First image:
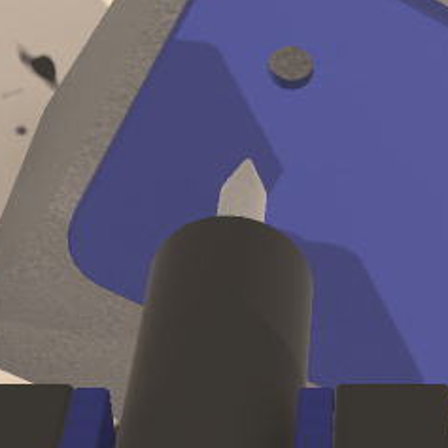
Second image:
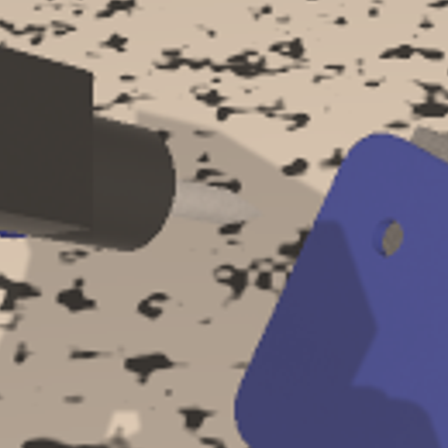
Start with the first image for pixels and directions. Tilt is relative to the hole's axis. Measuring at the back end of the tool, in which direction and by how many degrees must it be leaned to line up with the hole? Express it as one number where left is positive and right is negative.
-1.9°
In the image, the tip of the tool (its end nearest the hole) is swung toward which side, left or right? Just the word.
right
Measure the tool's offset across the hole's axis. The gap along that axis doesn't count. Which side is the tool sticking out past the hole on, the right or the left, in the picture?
left
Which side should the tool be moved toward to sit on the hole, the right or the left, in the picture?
right
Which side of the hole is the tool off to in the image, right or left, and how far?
Left, 3.3 mm
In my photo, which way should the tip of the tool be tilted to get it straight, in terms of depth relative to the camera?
Away from the camera
